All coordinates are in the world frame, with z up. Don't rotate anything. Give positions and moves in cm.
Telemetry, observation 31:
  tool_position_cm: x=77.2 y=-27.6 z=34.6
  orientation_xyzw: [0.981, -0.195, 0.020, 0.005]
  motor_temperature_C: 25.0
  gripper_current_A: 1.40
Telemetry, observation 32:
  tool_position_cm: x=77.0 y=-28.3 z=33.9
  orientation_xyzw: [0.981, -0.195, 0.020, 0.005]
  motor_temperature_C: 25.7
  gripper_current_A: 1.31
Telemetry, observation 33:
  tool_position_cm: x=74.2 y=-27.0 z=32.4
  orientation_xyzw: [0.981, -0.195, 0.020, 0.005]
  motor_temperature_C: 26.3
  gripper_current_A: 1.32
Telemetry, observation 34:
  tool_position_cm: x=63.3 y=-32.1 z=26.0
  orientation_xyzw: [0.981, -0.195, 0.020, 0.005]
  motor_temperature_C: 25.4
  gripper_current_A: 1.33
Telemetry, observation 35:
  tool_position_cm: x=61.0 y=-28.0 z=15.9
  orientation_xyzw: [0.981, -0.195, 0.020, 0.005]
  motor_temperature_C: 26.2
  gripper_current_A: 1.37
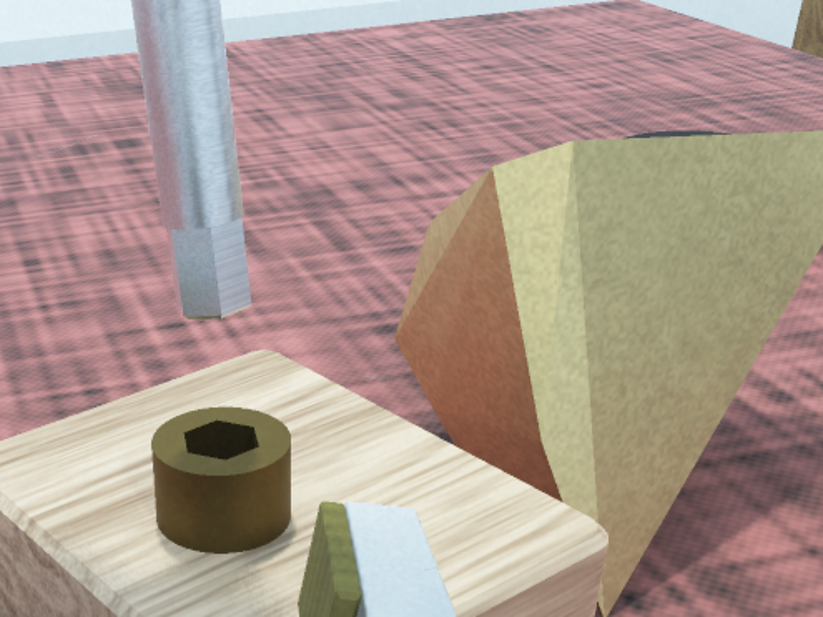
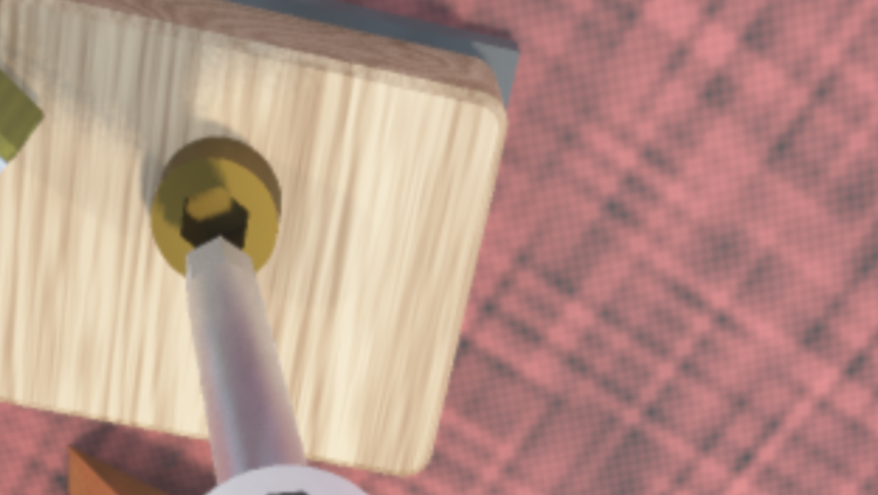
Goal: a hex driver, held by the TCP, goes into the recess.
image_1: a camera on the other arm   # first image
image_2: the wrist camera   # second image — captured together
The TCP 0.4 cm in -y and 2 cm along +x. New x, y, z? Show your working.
Now at x=61.0 y=-28.0 z=15.9
Move by x=2.0 y=-0.4 z=0.0
x: 61.0 + 2.0 = 63.0
y: -28.0 - 0.4 = -28.4
z: 15.9 + 0.0 = 15.9
Final answer: x=63.0 y=-28.4 z=15.9
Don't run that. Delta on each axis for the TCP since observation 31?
x=-16.2 y=-0.4 z=-18.7
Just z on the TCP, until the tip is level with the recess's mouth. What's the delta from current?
x=0.0 y=0.0 z=-1.5
